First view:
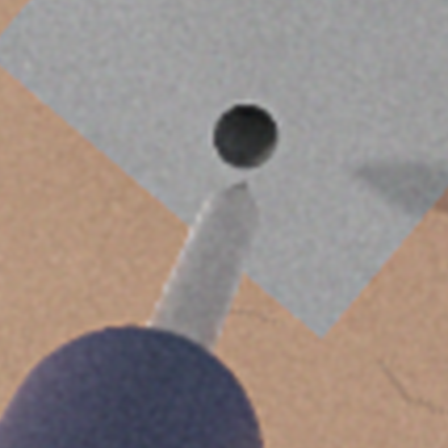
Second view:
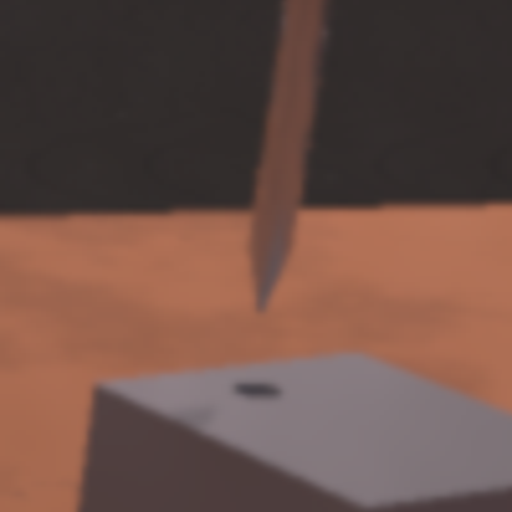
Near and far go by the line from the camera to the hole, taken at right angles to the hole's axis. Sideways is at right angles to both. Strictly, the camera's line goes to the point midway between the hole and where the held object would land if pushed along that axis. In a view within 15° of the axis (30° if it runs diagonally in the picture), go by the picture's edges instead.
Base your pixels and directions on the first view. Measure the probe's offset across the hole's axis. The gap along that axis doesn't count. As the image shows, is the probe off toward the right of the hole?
Yes
